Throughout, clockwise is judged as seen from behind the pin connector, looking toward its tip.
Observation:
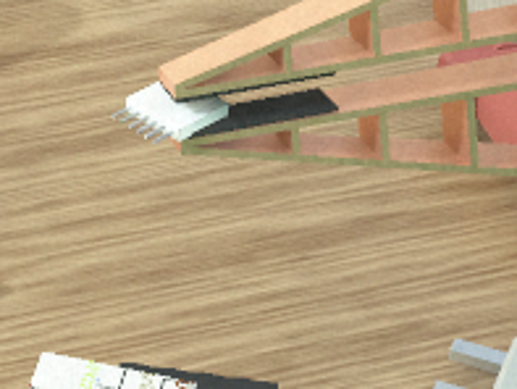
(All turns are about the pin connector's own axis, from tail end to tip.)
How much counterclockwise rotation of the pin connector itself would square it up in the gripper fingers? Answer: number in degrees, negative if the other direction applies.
-19
